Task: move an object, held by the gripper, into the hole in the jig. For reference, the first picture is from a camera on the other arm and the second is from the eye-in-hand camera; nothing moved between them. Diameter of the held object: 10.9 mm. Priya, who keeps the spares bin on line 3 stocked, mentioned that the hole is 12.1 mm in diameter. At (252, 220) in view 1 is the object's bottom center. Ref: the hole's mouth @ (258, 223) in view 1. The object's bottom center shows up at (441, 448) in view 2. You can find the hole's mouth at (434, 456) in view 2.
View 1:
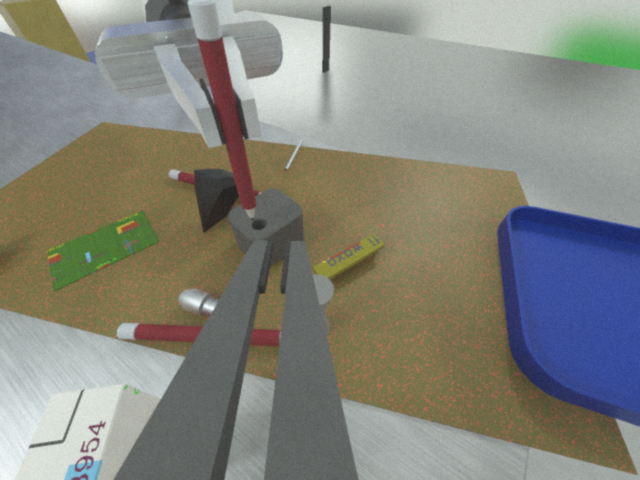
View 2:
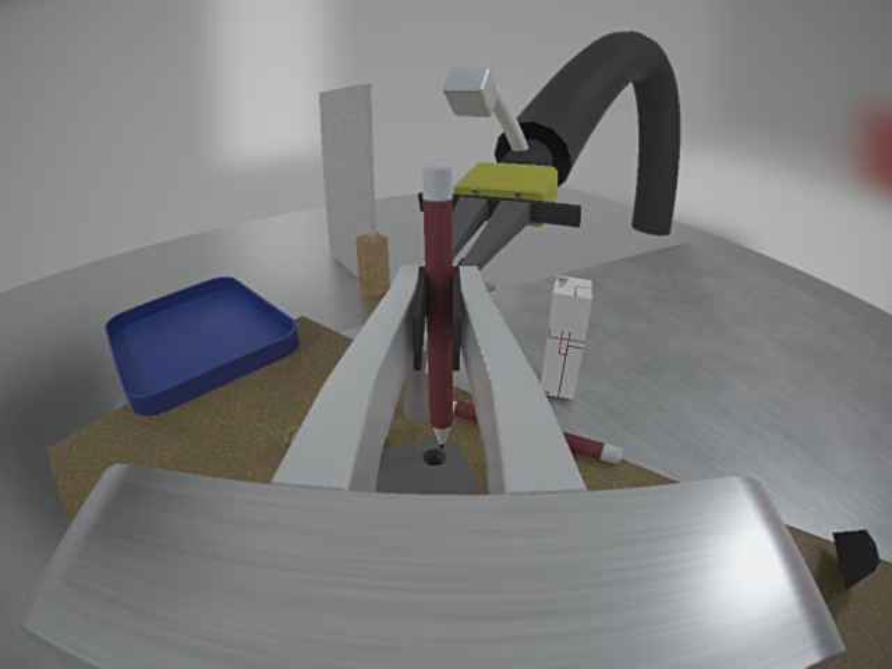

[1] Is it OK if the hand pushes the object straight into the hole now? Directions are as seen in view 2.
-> No. Tilt the object's tail end 2° toward the camera, pivoting on its bottom. Move the object 4 mm left. Then push it straight in.
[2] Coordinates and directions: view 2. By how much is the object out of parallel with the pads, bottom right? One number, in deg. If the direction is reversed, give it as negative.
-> 1
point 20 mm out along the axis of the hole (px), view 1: (254, 205)
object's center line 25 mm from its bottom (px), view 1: (247, 196)
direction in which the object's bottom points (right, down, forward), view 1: [-0.02, 0.63, 0.77]
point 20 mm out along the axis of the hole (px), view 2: (434, 426)
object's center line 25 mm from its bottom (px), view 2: (441, 409)
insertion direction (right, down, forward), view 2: [-0.01, 0.87, 0.50]
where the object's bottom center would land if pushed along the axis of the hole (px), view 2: (441, 456)
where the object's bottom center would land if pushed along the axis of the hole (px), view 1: (254, 225)
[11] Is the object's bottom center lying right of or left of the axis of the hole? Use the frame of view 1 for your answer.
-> left
